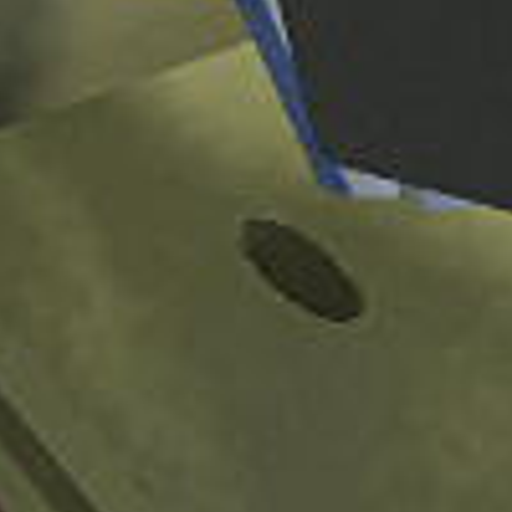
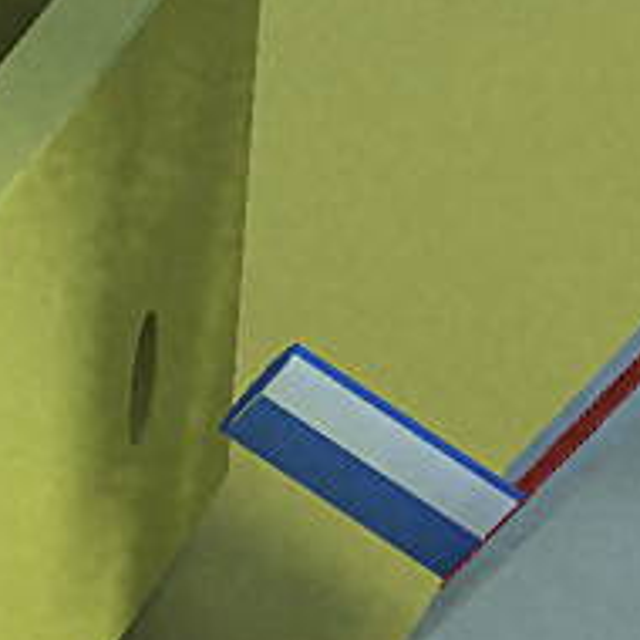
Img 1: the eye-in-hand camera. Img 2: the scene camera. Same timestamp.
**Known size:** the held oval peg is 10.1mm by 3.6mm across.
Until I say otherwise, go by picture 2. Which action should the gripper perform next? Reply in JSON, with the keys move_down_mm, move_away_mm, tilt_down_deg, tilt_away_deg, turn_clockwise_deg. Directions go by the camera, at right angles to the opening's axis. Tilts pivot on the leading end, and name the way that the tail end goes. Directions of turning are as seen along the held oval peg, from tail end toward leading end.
{"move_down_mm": 1.8, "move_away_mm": 3.6, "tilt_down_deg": -17, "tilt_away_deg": -28, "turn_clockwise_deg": 1}
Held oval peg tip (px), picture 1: [365, 182]
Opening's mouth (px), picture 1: [298, 265]
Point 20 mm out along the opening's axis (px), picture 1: [320, 21]
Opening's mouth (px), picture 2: [144, 380]
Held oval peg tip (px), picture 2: [258, 387]
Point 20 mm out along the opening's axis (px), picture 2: [412, 458]
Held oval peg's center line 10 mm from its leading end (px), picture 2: [376, 465]
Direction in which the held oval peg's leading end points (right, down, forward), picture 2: [-0.83, -0.55, -0.06]
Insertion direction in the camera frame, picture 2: [-0.89, -0.22, 0.39]
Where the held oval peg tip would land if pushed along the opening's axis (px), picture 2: [137, 352]
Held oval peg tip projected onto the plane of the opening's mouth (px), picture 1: [354, 289]
